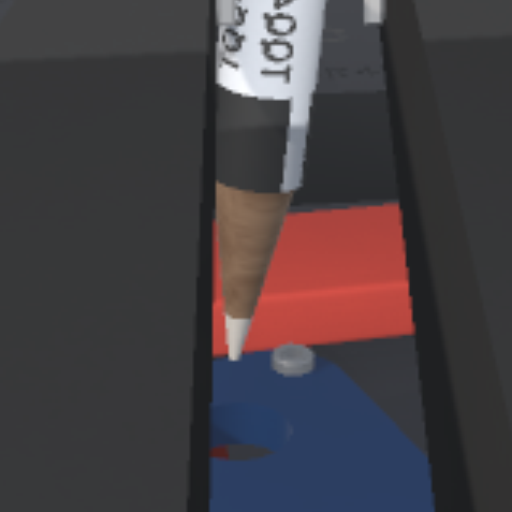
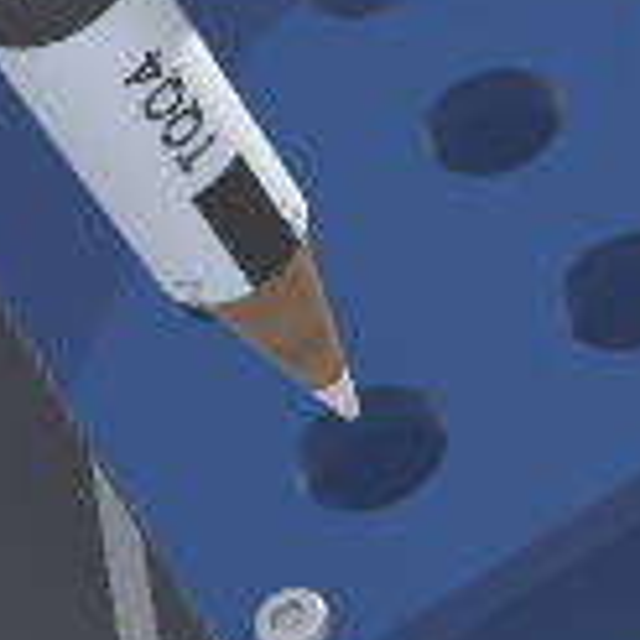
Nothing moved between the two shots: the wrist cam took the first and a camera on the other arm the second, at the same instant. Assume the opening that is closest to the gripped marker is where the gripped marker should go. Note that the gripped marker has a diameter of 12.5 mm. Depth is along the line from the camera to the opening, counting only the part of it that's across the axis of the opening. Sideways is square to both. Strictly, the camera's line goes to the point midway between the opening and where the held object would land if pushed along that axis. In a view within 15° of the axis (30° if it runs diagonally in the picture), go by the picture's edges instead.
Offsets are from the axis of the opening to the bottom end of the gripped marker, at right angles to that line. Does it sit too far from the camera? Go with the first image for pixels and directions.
Yes.
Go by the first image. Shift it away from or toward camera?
Toward
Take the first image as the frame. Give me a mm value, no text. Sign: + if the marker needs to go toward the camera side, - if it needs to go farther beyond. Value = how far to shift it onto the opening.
3
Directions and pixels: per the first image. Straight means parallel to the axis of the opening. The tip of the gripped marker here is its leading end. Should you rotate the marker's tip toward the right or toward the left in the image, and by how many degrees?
Toward the right, 7°
